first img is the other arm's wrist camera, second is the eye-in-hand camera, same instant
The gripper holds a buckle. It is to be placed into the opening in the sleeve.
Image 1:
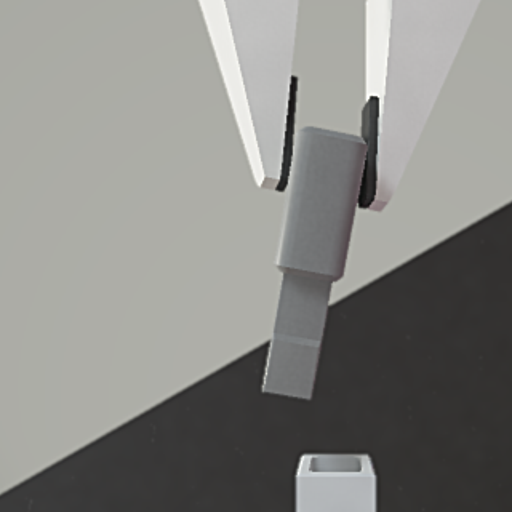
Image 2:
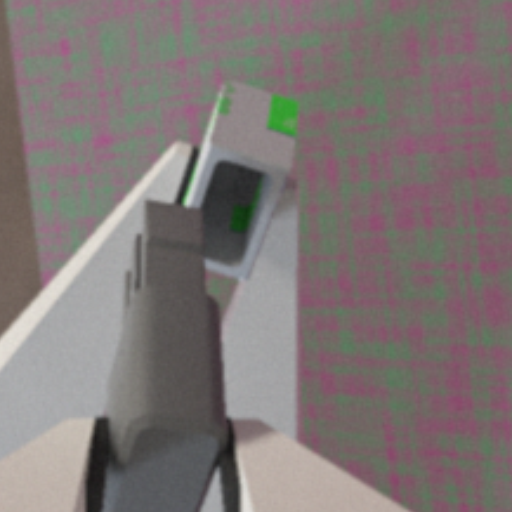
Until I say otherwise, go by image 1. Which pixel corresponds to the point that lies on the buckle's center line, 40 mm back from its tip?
(330,144)

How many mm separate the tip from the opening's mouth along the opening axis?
13 mm

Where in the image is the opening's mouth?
(336,463)

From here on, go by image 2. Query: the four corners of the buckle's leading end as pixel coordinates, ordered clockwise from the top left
(145,198), (202,208), (178,287), (123,278)

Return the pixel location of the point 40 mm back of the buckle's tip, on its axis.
(162,478)

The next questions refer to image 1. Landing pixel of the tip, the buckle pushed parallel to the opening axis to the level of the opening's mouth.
(288,463)

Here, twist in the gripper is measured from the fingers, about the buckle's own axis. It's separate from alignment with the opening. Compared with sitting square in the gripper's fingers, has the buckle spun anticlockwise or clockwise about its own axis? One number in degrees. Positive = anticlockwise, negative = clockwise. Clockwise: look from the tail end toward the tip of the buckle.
-12

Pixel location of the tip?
(287,387)

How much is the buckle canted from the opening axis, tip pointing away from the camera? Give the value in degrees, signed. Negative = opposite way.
7

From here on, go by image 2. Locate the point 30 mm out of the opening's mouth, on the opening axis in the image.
(205,332)

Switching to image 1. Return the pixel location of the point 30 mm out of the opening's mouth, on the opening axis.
(336,286)

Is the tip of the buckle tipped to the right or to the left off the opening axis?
left

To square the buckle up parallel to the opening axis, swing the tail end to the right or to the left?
left

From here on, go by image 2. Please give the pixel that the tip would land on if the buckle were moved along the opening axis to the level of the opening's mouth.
(175,199)

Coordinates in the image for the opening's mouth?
(228,214)

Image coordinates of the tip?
(162,244)
